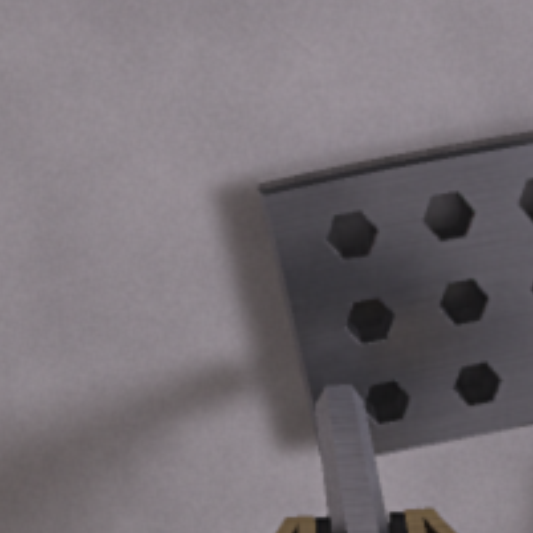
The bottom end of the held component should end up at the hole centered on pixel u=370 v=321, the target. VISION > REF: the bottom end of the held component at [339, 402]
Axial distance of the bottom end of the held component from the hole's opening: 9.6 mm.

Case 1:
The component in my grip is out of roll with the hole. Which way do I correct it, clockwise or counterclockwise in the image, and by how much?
Counterclockwise, by 9°.
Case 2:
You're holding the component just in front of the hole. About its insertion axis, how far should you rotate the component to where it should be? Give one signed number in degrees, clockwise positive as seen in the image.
-9°
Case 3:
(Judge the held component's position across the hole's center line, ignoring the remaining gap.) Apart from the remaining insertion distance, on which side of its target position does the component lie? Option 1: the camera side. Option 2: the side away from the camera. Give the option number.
2
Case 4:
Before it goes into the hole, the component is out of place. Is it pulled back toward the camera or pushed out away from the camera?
Pushed out
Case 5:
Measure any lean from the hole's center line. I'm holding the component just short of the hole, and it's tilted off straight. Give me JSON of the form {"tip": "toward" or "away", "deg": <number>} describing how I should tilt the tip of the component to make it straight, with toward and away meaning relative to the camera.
{"tip": "away", "deg": 12}
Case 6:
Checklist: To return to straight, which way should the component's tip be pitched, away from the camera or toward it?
The tip should be pitched 12° away from the camera.
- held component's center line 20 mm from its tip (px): [349, 469]
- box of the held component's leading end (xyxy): [319, 385, 358, 417]
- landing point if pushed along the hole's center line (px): [336, 383]
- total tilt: 12°
